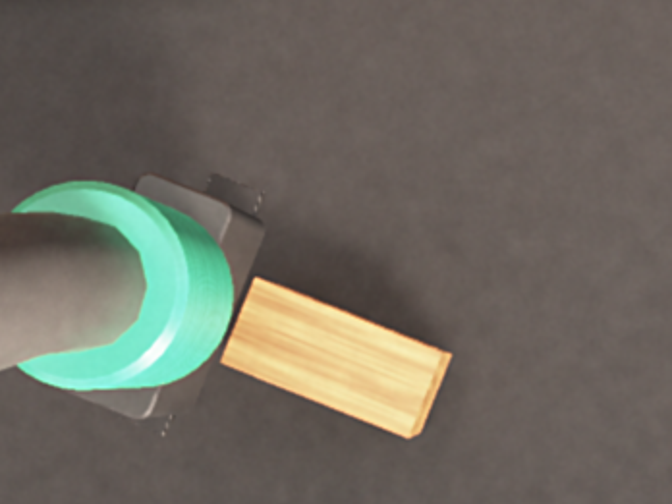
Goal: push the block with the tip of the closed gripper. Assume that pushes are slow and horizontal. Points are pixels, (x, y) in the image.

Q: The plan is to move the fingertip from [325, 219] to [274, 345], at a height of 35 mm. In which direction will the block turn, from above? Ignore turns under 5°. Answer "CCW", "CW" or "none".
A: CCW
